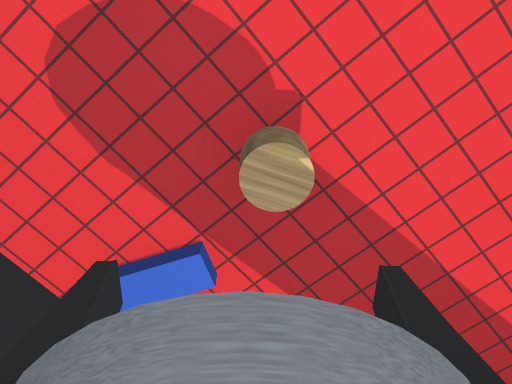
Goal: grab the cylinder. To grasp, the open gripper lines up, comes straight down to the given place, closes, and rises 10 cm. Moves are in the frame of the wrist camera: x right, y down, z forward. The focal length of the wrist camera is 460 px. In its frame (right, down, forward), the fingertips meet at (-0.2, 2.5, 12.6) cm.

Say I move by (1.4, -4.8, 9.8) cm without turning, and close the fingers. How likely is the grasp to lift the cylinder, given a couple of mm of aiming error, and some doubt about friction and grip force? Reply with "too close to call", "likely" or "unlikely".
likely
